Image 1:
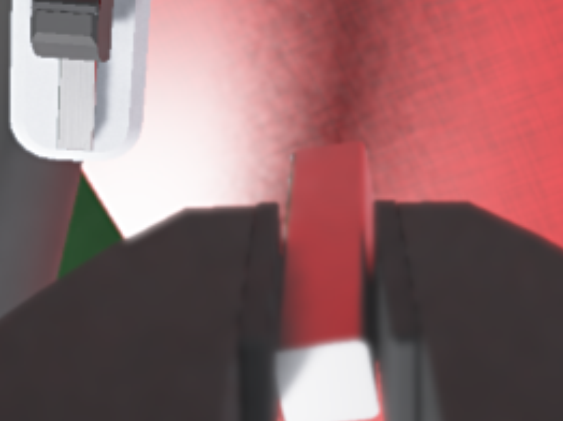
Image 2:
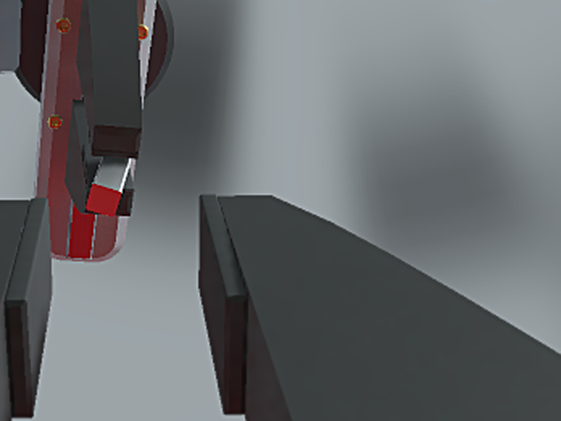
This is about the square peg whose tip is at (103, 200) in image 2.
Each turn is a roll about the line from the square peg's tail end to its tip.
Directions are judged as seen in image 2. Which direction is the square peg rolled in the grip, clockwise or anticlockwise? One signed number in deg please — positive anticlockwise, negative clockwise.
-9

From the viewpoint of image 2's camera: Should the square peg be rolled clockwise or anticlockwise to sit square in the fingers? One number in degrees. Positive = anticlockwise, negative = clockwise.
9

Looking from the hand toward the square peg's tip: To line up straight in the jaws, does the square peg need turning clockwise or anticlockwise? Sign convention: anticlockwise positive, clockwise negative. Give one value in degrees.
-9
